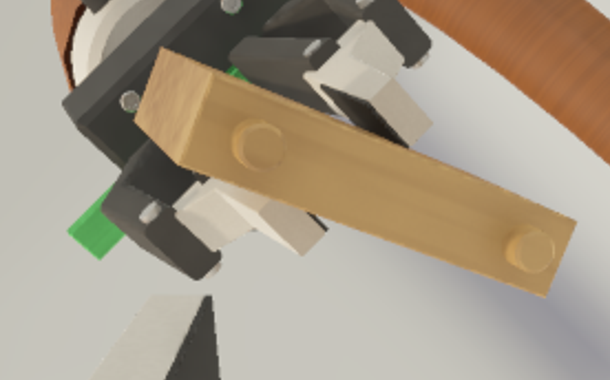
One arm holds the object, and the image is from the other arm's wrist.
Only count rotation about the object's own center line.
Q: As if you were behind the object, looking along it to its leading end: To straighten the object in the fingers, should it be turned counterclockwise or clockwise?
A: counterclockwise
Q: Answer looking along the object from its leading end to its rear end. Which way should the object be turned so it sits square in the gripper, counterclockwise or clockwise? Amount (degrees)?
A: 24° clockwise
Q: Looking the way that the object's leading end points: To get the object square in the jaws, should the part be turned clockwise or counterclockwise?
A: counterclockwise
